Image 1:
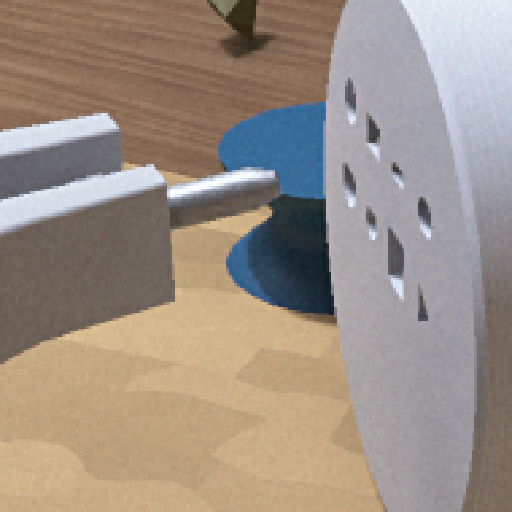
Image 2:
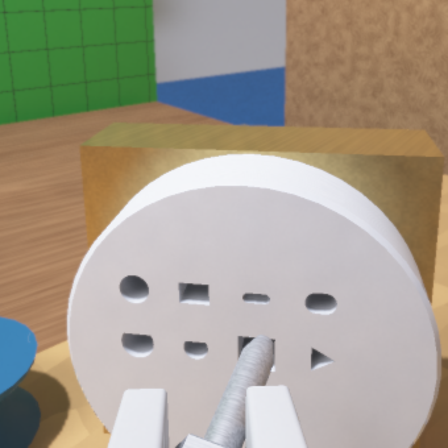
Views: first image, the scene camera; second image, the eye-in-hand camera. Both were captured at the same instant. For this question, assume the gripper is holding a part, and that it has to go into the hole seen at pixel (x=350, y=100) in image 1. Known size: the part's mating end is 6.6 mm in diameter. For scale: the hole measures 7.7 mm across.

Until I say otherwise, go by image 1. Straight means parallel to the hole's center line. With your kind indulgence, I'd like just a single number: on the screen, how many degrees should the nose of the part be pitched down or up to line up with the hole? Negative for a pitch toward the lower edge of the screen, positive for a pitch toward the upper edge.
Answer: -8°

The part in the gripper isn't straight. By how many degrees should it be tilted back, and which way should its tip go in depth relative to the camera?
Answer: 19°, tip away from the camera

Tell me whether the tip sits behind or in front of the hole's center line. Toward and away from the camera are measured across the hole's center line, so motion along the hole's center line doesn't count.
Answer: In front

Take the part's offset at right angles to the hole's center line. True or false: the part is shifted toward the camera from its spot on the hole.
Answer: True
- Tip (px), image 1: (278, 182)
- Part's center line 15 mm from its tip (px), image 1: (182, 205)
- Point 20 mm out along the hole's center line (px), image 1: (234, 110)
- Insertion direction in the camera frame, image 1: [0.97, -0.08, 0.23]
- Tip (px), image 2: (264, 341)
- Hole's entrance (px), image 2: (134, 289)
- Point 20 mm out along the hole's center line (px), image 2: (104, 337)
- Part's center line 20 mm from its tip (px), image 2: (227, 431)
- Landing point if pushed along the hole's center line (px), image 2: (272, 290)
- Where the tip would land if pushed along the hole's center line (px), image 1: (404, 171)
